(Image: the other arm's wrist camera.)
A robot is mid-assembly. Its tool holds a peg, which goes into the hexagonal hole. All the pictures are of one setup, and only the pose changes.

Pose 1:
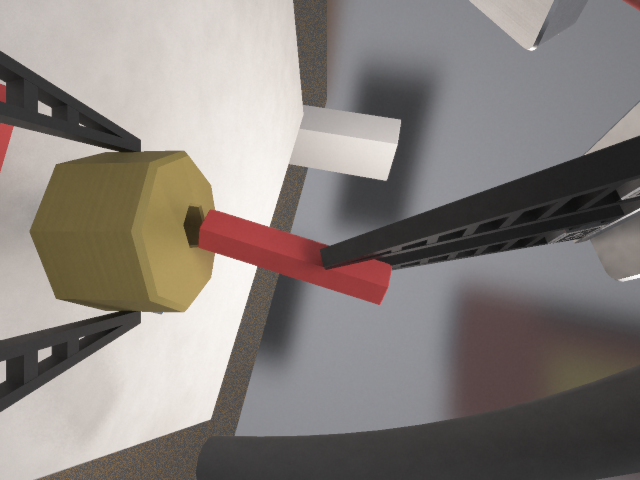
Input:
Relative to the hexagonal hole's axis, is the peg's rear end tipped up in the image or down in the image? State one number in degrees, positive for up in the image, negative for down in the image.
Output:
-17

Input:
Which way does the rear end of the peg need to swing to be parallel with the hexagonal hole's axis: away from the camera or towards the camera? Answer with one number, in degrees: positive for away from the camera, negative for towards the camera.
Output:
-3

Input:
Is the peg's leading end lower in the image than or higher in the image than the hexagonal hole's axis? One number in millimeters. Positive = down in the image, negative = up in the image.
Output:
1.1

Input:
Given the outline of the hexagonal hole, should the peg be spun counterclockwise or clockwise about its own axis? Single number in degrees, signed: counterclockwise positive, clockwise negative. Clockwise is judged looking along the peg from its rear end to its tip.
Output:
1

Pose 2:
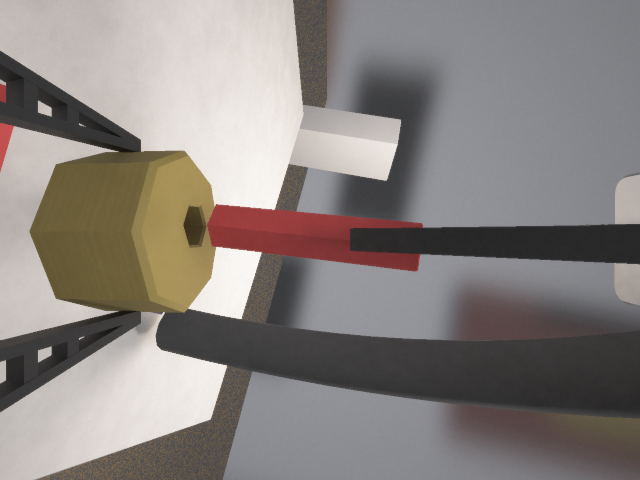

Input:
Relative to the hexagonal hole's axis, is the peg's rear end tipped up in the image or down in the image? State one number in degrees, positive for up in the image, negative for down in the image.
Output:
-6

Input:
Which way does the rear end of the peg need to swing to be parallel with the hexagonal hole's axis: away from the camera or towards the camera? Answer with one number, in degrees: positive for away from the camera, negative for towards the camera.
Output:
8

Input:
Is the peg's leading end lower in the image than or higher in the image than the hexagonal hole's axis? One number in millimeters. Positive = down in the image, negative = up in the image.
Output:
-0.1

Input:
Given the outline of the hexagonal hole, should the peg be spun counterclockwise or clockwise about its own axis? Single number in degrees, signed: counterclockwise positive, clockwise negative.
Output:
0

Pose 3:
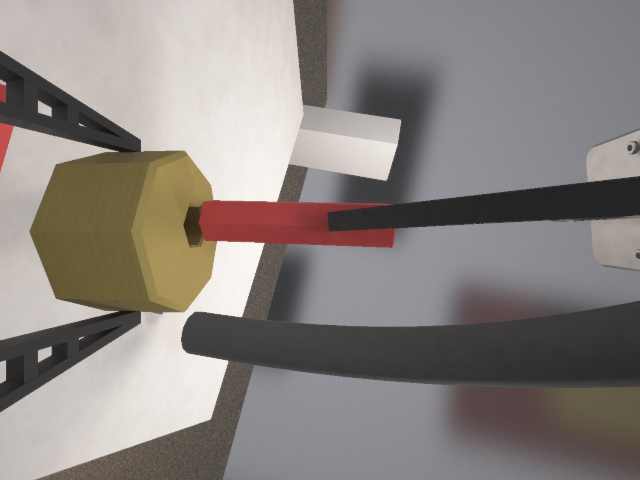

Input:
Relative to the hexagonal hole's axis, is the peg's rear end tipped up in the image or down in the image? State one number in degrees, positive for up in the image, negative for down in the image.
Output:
-2

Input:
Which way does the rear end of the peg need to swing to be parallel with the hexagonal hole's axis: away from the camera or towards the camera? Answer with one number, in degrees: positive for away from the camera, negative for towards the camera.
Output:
2

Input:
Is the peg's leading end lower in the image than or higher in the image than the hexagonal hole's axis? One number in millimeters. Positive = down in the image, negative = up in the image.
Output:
-2.2

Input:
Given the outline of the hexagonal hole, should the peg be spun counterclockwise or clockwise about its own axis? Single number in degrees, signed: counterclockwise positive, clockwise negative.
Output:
-8

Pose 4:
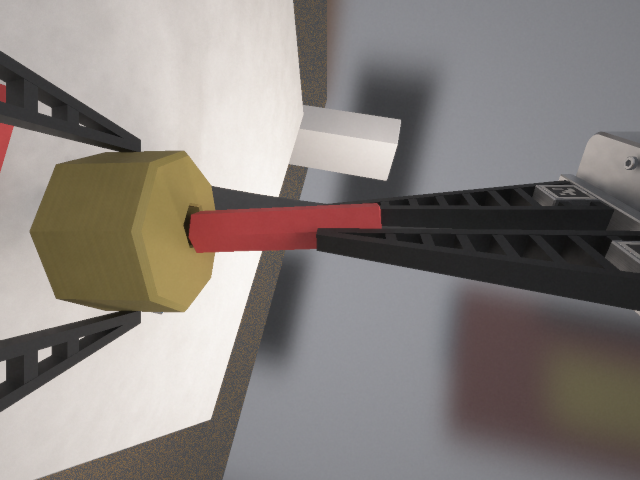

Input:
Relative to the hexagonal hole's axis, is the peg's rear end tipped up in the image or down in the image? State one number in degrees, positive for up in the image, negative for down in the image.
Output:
2

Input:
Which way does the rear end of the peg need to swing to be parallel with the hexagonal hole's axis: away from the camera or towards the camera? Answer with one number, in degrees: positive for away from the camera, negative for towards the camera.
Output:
0

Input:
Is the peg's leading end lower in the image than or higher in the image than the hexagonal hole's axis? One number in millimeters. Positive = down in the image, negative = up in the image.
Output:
2.4

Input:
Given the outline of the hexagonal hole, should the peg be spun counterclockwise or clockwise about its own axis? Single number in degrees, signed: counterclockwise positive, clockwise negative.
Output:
-13

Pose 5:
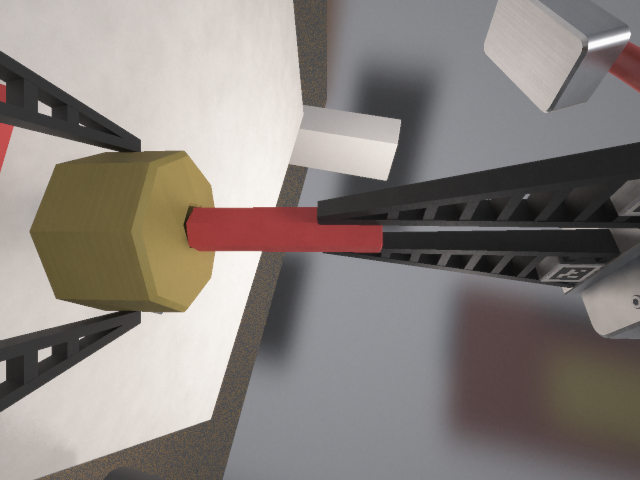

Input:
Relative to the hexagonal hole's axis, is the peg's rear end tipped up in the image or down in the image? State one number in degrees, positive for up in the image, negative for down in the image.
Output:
0

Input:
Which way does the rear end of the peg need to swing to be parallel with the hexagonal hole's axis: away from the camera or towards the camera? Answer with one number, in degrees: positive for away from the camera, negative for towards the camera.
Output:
0

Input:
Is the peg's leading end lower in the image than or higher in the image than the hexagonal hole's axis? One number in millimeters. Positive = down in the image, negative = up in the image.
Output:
1.7

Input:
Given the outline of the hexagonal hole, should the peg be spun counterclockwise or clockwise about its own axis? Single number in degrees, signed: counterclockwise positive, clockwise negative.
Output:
17

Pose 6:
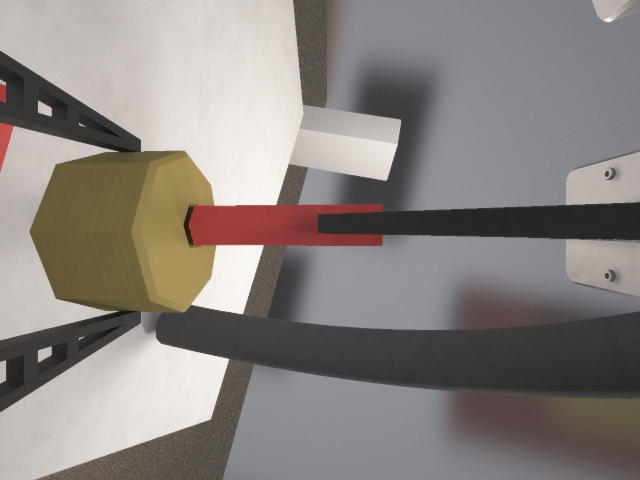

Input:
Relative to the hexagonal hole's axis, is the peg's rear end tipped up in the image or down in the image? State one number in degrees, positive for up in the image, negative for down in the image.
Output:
0

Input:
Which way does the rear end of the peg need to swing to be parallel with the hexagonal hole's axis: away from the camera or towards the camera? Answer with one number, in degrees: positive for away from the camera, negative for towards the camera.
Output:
0

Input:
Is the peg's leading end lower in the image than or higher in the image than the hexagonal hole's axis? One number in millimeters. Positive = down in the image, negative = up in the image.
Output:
0.0

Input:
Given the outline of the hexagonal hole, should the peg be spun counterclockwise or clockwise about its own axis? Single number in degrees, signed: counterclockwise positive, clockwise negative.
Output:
0

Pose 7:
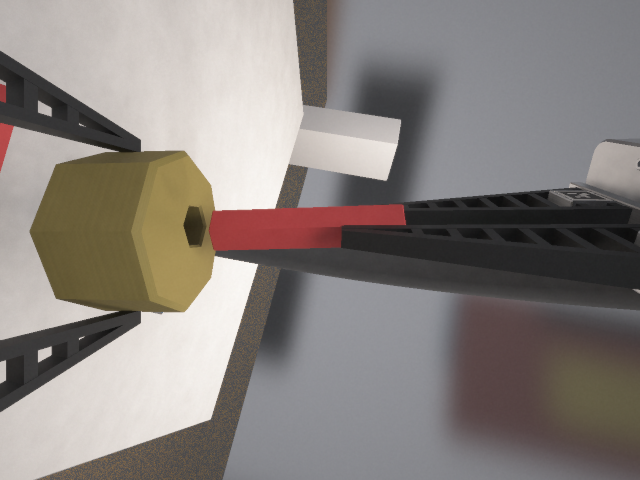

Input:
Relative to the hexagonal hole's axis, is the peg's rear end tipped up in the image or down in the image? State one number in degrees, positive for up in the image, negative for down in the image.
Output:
2

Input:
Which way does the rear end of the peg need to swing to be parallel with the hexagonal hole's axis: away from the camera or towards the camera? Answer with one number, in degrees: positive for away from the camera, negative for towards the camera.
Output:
-1

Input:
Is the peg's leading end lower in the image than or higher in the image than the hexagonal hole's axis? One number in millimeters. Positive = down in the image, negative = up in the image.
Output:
2.0

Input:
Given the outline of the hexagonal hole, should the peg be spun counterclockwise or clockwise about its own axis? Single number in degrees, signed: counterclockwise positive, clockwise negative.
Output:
0

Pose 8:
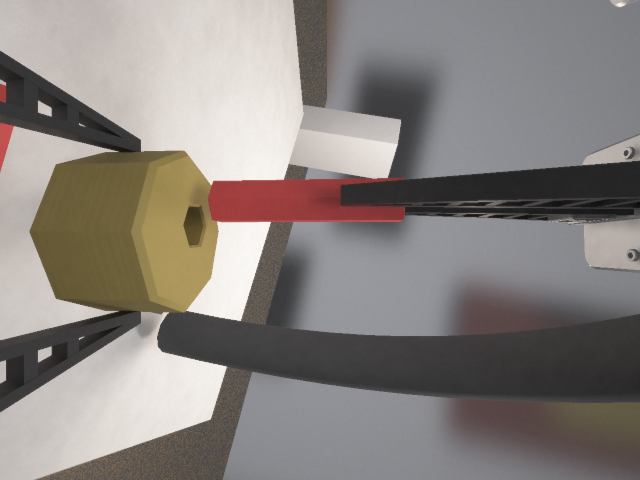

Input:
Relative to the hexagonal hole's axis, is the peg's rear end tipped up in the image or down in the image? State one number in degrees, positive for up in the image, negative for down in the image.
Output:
0

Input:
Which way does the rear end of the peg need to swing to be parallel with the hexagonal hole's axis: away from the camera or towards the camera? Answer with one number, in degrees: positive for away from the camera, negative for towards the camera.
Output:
0

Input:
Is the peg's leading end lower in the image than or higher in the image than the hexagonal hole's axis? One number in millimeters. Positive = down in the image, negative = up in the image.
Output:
-9.3

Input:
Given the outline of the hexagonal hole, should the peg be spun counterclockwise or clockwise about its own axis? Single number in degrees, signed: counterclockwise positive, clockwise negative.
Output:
3
